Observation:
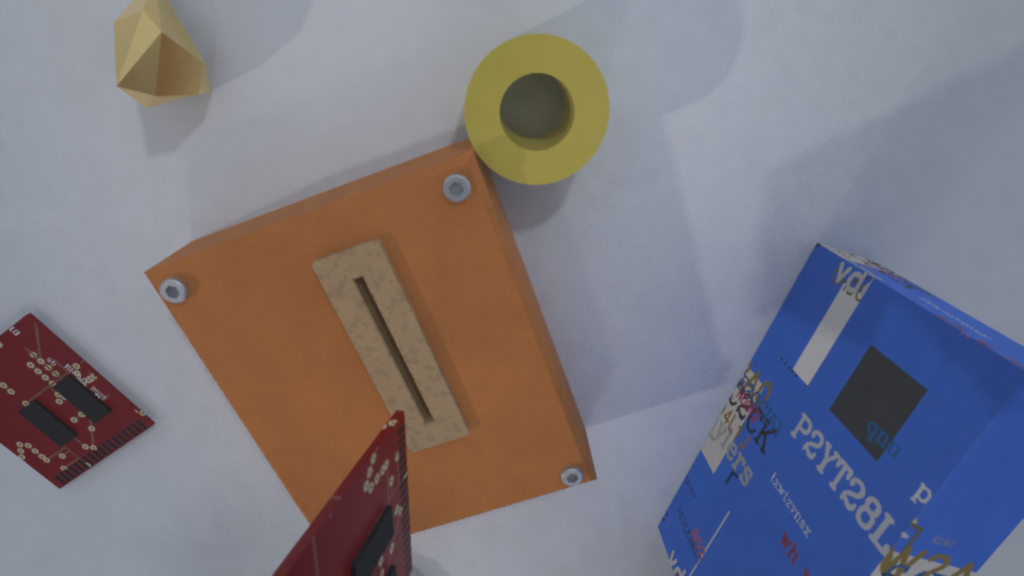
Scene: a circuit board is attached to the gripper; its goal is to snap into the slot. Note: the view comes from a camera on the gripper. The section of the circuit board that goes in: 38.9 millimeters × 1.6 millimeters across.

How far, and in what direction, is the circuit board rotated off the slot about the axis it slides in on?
21 degrees clockwise
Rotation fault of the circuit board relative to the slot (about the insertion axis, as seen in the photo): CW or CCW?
CW
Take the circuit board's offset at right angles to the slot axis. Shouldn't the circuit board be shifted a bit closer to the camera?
Yes
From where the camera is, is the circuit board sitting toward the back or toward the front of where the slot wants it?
back
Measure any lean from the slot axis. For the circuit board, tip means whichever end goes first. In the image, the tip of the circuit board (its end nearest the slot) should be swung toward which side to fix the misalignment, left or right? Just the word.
left
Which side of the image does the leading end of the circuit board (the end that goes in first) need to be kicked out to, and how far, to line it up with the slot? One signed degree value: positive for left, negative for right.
14°
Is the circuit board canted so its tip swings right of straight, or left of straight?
Right
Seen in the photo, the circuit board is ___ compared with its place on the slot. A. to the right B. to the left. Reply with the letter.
A
